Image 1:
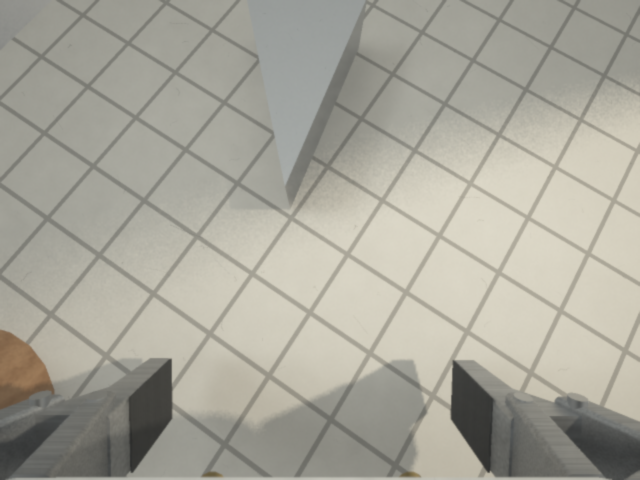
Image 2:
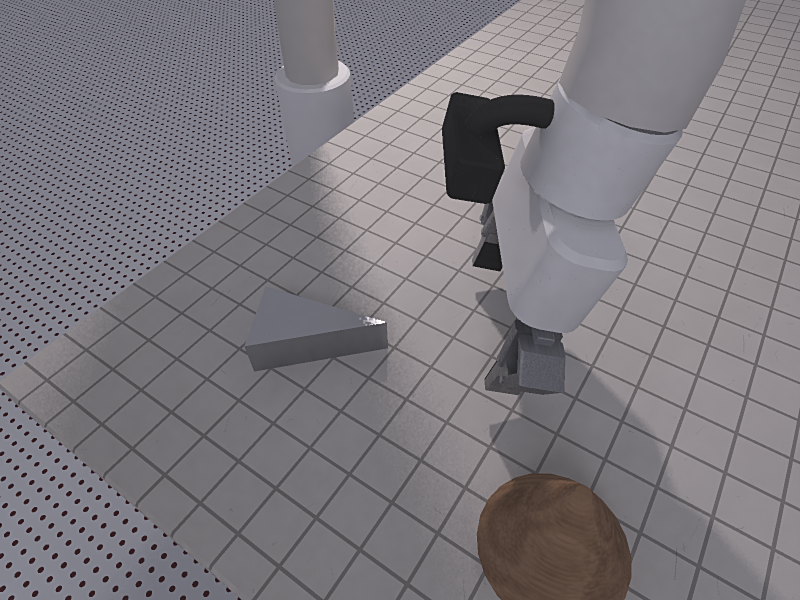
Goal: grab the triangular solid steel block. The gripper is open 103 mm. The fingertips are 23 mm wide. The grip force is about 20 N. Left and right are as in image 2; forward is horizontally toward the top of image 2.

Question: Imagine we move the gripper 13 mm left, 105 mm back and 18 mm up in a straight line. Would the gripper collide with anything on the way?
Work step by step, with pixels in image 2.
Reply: Path of the gripper's tip: (492, 320) to (494, 446)
Height above the table: 18 mm to 36 mm
After 57 mm, a finger hits the cone at (577, 485).
Answer: Yes.
